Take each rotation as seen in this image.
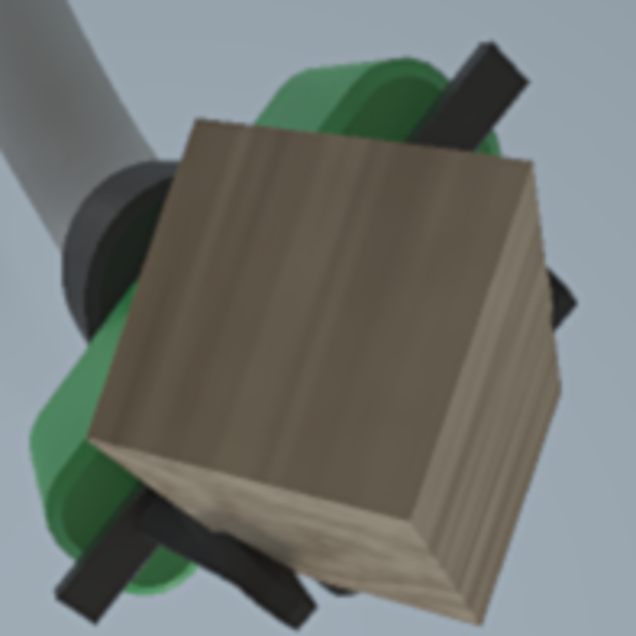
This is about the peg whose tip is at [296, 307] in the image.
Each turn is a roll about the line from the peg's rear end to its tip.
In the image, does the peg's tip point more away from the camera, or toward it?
Toward
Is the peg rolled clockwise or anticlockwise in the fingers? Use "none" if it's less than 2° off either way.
Anticlockwise
